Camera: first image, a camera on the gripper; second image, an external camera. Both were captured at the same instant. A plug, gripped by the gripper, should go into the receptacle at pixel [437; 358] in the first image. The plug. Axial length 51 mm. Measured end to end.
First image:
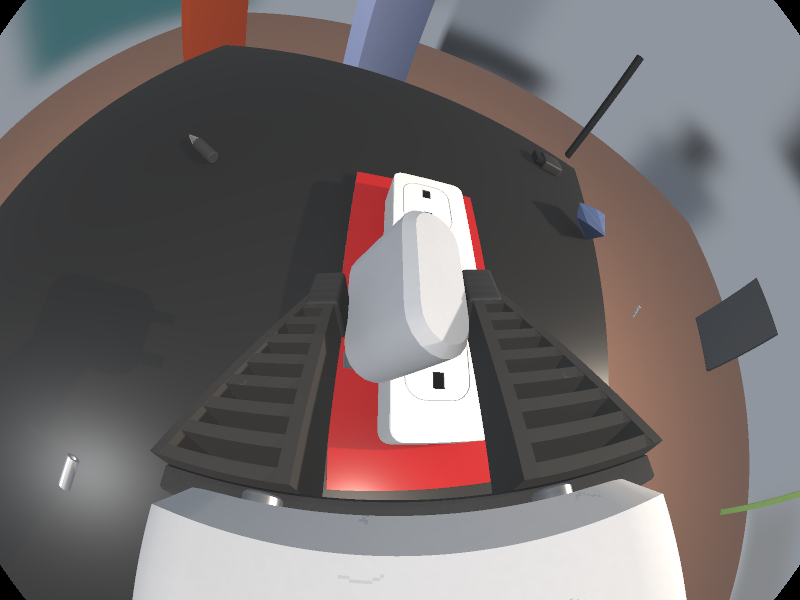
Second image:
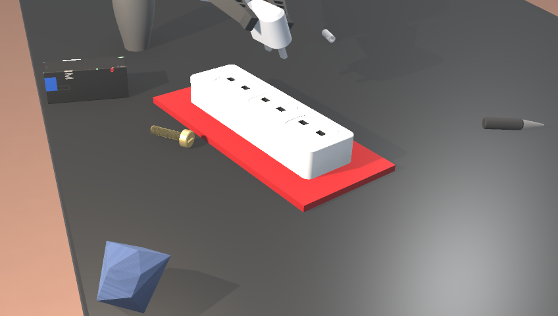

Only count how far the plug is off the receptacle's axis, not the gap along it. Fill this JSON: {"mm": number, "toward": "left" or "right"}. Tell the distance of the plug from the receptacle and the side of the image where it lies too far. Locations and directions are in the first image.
{"mm": 44, "toward": "left"}

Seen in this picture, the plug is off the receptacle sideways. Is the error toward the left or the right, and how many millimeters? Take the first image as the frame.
Toward the left, 44 mm

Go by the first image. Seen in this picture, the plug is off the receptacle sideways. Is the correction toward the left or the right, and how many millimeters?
Toward the right, 44 mm

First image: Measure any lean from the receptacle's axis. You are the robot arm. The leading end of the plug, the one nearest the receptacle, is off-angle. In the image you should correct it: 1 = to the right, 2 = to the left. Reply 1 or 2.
1

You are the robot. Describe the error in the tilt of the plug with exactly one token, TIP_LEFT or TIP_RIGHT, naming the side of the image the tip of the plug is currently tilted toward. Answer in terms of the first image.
TIP_LEFT

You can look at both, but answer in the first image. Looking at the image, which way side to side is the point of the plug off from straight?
Left
